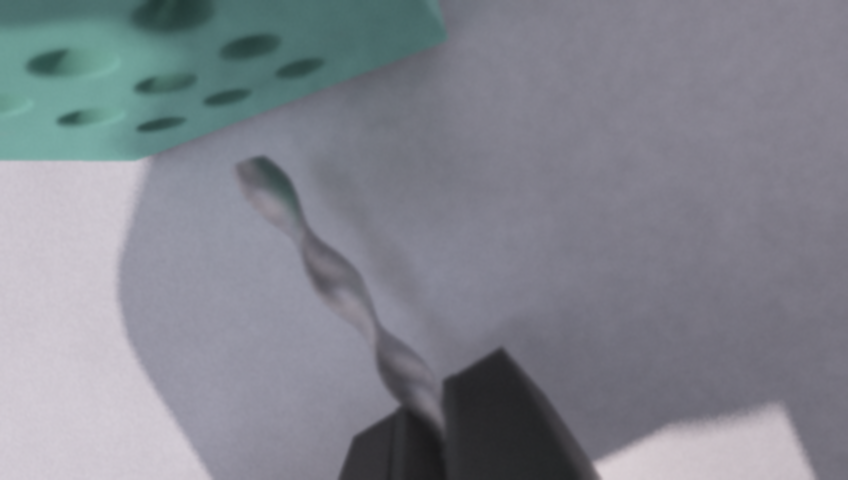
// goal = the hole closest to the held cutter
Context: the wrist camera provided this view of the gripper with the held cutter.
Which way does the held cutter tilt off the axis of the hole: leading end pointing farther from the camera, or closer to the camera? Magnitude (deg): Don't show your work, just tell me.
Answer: Farther, 9.7°

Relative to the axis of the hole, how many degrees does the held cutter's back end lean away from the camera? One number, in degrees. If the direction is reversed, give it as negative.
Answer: -9.7

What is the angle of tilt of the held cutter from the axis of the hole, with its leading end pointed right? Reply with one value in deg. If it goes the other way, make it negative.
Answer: -17.0

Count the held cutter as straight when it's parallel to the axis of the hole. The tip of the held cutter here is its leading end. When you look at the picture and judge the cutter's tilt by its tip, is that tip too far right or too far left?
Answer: The tip is too far left.

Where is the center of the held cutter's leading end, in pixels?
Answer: [249, 163]

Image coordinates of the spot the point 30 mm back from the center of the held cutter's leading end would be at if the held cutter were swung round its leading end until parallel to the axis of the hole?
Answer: [343, 441]

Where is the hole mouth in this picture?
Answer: [229, 98]

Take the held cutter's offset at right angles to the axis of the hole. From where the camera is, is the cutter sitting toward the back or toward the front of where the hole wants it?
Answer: front

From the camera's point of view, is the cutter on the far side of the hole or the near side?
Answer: The near side

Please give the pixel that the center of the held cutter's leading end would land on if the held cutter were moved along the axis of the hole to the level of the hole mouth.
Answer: [226, 94]

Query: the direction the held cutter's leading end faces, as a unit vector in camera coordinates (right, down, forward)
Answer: [-0.59, -0.81, -0.02]
